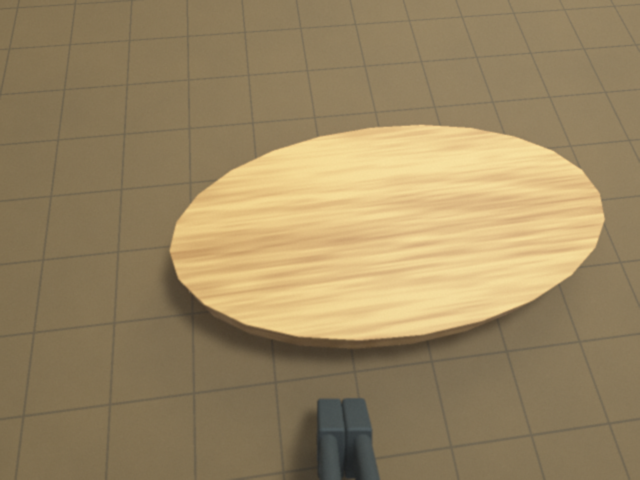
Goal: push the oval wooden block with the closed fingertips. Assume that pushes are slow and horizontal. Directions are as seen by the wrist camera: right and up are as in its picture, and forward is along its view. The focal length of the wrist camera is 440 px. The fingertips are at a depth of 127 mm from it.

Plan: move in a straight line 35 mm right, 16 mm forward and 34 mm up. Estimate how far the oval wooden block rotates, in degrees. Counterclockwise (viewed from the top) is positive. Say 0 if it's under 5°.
15
